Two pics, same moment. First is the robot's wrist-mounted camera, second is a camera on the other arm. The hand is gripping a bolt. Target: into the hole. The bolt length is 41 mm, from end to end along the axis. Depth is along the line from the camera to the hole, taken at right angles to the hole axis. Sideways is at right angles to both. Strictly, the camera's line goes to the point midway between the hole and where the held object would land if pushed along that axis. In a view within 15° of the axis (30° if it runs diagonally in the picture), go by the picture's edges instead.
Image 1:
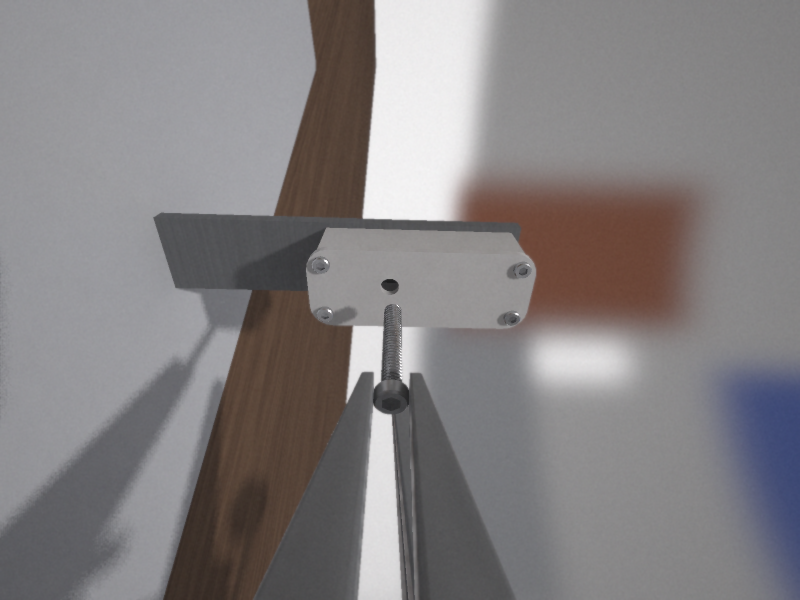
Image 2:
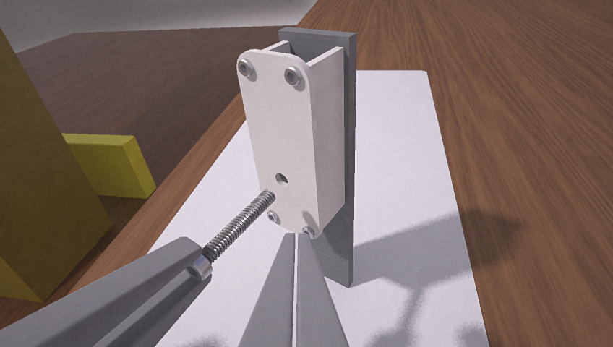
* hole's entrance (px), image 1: (389, 286)
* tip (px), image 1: (392, 310)
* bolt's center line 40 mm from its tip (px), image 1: (391, 402)
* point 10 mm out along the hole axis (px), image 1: (389, 301)
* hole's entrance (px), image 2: (281, 180)
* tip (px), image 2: (270, 194)
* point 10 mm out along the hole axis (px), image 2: (266, 193)
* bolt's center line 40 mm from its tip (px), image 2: (193, 269)
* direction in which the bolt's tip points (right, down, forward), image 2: [0.52, -0.53, 0.67]
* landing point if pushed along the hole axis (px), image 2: (287, 179)
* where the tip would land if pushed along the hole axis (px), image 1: (393, 294)
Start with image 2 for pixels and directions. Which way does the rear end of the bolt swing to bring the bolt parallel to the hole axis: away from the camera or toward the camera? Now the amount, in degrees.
away, 2°
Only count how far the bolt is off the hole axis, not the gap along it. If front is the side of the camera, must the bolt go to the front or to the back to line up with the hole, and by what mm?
To the back, 2.9 mm.
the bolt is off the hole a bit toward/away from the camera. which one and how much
toward, 2.9 mm
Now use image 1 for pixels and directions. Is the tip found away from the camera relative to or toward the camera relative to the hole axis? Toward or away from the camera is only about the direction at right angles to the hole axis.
away
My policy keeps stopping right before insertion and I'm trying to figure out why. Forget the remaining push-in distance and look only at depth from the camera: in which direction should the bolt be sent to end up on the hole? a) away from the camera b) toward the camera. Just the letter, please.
b
